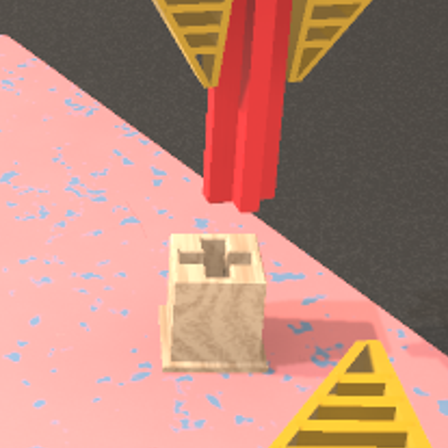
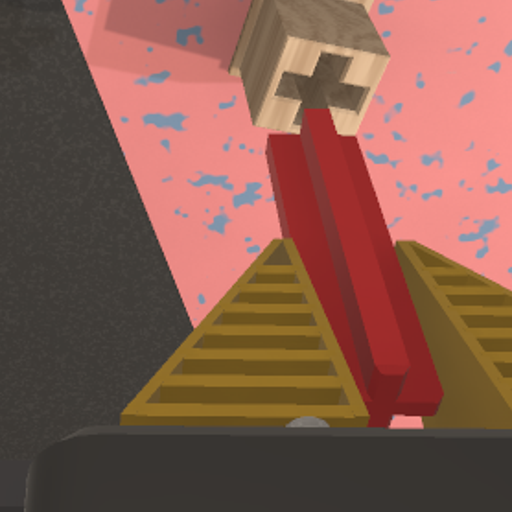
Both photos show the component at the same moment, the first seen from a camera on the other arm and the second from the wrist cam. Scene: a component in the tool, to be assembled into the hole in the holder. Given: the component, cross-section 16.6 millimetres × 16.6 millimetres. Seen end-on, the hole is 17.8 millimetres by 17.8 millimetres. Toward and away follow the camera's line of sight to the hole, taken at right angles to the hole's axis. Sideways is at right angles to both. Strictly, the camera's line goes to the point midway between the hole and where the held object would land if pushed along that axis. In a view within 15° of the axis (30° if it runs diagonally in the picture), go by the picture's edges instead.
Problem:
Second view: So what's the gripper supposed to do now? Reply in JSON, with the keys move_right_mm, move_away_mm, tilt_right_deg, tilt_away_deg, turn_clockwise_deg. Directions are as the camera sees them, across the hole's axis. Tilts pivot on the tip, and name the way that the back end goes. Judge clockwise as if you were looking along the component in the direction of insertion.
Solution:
{"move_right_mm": 5.1, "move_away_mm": 0.3, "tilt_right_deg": 2, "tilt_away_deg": -3, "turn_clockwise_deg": 12}
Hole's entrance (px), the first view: x=217, y=256
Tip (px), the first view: x=238, y=198
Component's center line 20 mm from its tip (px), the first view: x=244, y=121
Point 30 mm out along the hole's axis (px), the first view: x=225, y=147
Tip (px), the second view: x=309, y=141
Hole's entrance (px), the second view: x=320, y=93
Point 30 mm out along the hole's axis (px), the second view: x=353, y=183
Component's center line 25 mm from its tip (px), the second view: x=334, y=232
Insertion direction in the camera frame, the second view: [-0.01, -0.55, 0.83]
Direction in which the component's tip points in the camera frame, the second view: [0.00, -0.59, 0.80]
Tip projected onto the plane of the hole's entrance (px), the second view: x=296, y=100
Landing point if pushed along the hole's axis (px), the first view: x=233, y=250
